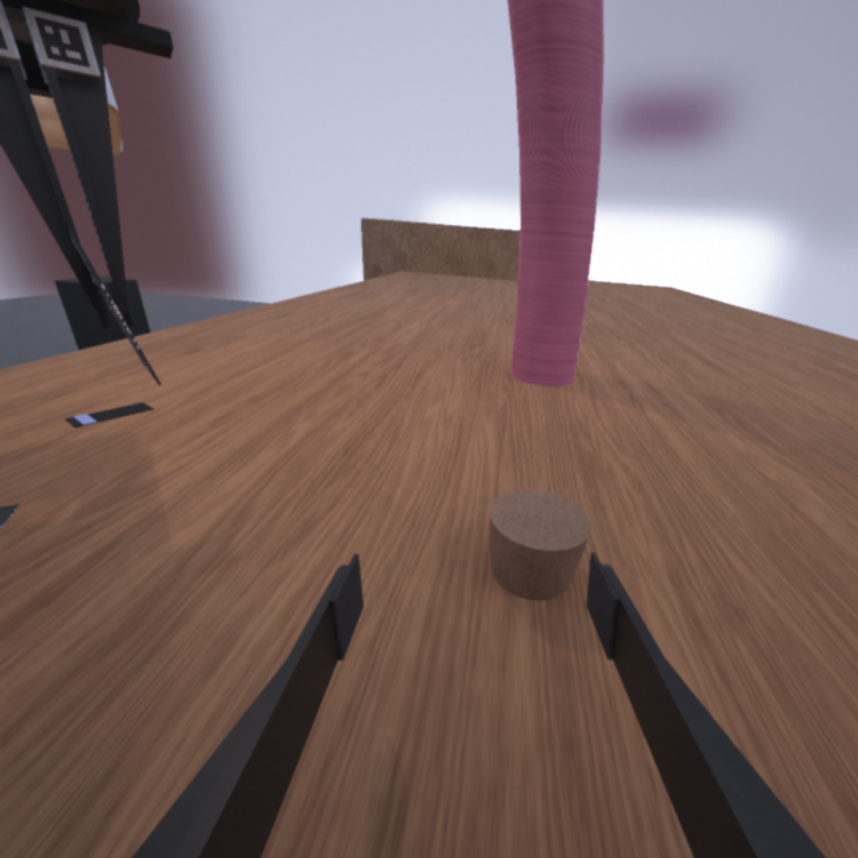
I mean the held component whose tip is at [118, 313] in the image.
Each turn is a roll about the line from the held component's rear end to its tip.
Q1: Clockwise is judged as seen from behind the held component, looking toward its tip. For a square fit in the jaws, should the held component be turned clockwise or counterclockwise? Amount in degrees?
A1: counterclockwise, 11.6°
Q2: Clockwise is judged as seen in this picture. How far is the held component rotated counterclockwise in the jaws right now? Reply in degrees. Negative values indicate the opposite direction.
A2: 11.6
